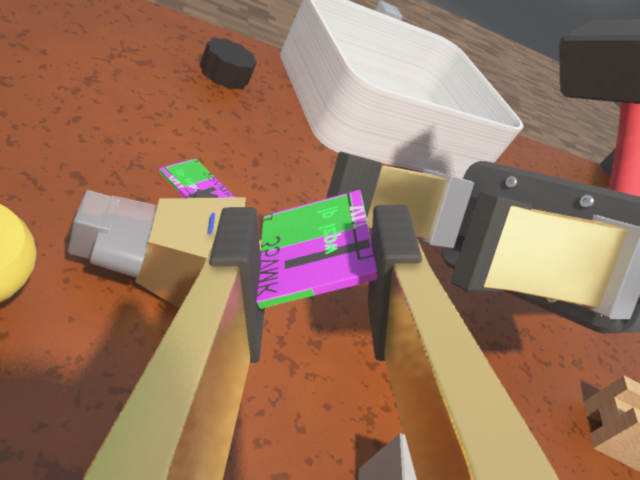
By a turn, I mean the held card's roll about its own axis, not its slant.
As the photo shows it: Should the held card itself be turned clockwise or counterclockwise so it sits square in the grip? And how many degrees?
Clockwise, 16 deg

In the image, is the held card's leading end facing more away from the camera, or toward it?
Away

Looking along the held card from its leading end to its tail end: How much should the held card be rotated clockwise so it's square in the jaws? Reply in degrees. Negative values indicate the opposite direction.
-16
